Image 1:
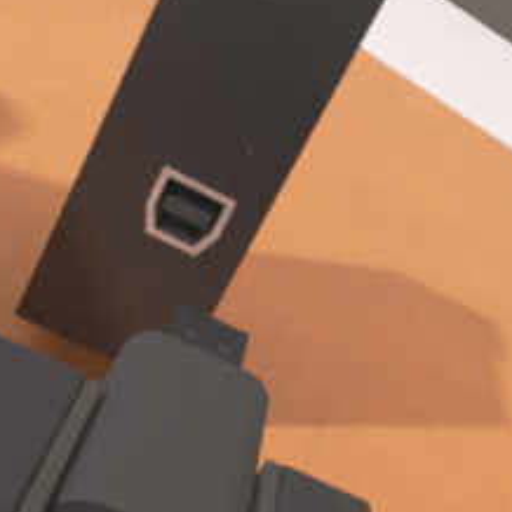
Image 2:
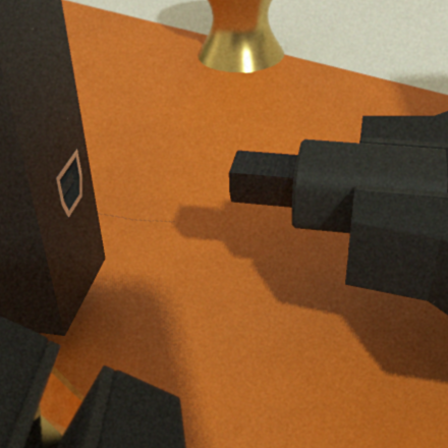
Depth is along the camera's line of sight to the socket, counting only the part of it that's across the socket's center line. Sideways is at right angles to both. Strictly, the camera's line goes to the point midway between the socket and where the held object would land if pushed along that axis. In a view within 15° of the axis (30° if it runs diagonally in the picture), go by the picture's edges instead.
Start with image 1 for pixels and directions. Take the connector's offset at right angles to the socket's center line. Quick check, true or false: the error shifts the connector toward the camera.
False
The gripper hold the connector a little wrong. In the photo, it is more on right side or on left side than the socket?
Right side
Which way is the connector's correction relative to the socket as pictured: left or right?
Left
